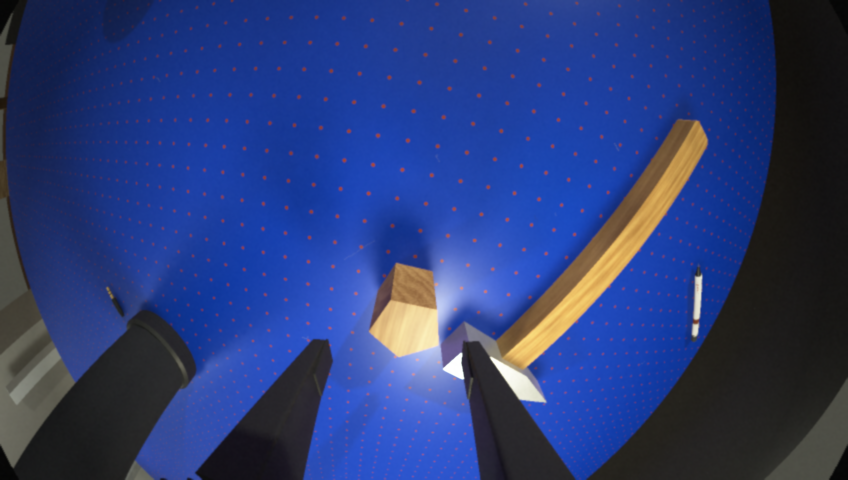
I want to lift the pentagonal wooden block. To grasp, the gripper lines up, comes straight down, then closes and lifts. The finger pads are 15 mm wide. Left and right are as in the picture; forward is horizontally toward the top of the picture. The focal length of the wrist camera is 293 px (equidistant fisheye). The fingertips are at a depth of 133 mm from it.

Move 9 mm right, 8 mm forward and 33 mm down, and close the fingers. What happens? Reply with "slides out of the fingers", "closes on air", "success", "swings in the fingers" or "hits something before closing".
success

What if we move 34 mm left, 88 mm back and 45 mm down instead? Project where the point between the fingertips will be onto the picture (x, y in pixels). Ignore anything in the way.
(361, 394)

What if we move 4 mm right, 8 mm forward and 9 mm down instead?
(404, 328)

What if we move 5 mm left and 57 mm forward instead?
(376, 241)
